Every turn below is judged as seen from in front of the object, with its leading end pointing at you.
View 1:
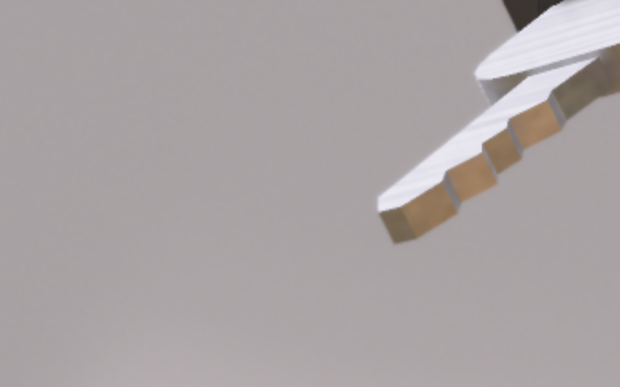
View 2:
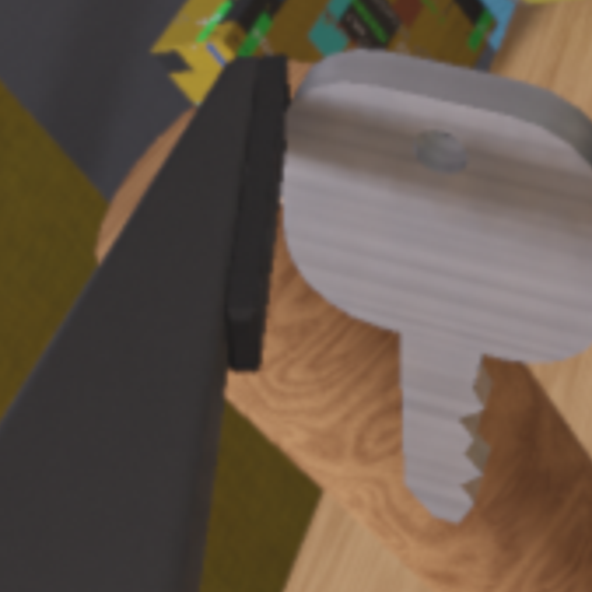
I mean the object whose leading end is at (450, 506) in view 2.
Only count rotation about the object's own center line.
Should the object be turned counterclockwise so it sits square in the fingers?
no

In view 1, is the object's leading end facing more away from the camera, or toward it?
toward
